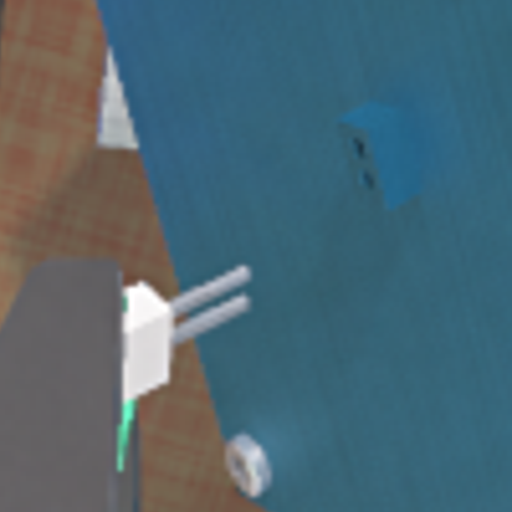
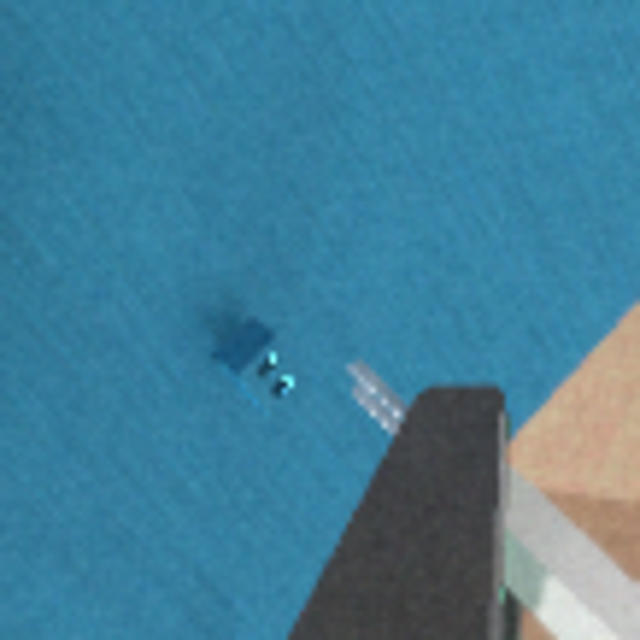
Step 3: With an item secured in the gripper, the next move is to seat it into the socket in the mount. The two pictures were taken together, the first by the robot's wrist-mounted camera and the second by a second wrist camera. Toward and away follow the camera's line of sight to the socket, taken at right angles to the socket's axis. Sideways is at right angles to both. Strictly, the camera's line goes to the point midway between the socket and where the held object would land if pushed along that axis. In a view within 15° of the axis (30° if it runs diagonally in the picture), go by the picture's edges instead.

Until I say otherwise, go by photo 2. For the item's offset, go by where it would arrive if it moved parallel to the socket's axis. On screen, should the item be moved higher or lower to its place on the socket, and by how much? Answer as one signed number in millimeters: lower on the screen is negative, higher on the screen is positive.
-3.5 mm

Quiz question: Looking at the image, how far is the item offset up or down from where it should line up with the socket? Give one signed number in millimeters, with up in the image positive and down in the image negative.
+3.5 mm

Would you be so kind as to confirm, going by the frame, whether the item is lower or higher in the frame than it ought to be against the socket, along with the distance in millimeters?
Higher, 3.5 mm

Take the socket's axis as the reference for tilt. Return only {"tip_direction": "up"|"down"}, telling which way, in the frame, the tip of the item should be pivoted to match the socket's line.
{"tip_direction": "down"}

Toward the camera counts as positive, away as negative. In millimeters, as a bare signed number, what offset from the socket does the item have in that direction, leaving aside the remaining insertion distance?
4.9

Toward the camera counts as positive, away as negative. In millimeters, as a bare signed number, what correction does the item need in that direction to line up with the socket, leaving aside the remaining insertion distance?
-4.9

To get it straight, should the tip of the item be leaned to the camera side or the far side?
Lean it 6° to the far side.

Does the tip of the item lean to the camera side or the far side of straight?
It leans to the camera side, by 6°.

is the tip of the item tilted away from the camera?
no
